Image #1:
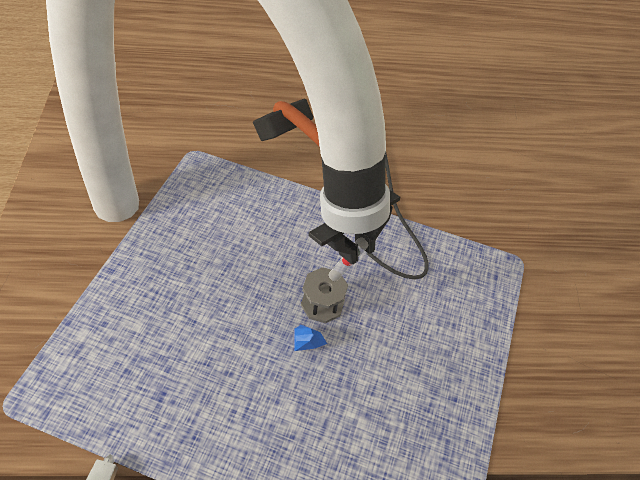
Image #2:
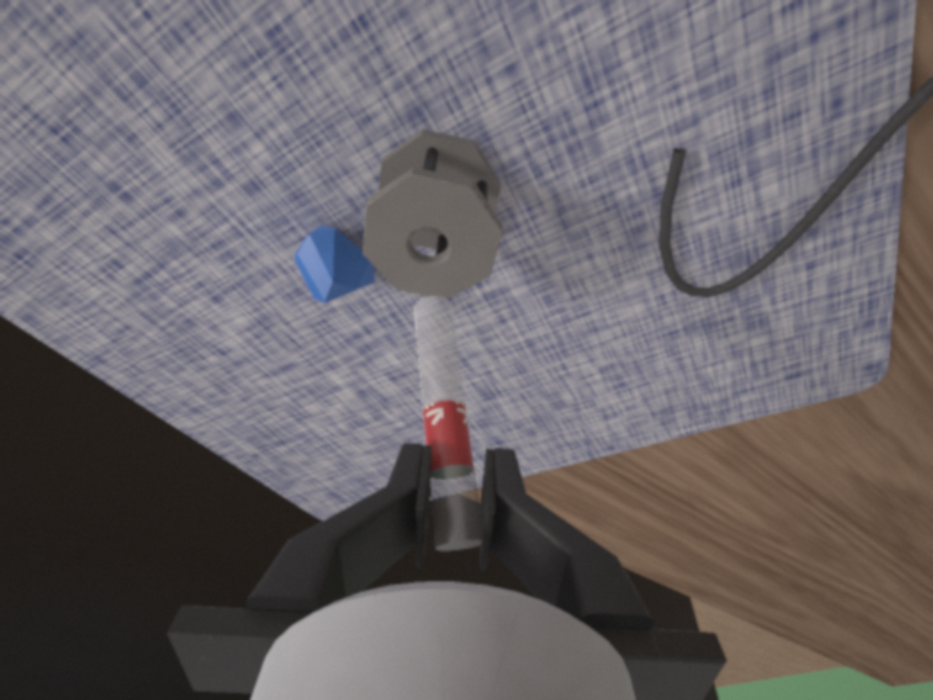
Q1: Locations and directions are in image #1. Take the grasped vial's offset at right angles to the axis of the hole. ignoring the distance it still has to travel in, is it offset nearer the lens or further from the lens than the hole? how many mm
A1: nearer the lens, 1 mm

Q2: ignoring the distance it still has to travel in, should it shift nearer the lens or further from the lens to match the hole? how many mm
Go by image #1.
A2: further from the lens, 1 mm

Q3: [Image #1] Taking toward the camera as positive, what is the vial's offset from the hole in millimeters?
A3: 1 mm

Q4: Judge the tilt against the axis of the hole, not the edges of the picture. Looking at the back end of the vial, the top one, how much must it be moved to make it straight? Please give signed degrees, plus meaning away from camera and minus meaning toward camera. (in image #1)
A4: +3°

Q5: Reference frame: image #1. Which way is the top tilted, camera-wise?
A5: Toward the camera.

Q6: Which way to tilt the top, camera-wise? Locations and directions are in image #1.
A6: Away from the camera.

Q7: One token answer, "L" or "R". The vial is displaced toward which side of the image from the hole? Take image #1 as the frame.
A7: R

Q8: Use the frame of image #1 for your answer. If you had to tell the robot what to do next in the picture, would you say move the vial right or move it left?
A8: I'd say move it left.

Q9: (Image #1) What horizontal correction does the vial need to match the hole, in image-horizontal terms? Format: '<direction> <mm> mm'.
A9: left 7 mm

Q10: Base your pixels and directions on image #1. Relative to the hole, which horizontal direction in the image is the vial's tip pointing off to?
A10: Left

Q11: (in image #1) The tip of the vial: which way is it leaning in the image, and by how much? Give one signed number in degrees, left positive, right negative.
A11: 17°
